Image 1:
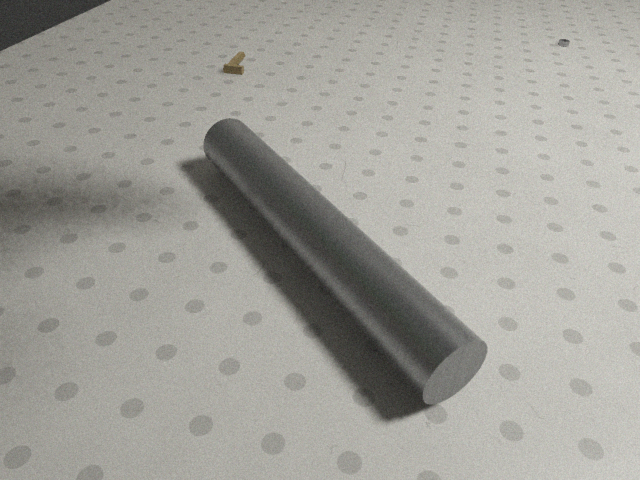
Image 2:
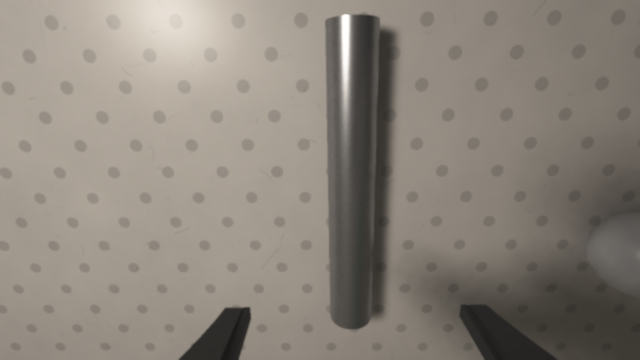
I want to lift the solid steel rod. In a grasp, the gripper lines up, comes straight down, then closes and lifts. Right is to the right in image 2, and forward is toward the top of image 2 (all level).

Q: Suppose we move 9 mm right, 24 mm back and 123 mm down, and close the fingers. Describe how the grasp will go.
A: It swings in the fingers, since they grip too far from its center of mass.

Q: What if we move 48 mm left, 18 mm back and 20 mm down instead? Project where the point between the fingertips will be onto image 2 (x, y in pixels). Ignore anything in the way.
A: (228, 314)

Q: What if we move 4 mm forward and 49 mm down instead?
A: (344, 231)

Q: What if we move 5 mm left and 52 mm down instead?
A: (333, 236)

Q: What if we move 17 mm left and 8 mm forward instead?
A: (303, 290)

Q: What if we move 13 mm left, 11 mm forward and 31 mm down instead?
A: (316, 235)

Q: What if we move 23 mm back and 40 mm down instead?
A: (344, 291)

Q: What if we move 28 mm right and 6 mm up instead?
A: (448, 325)
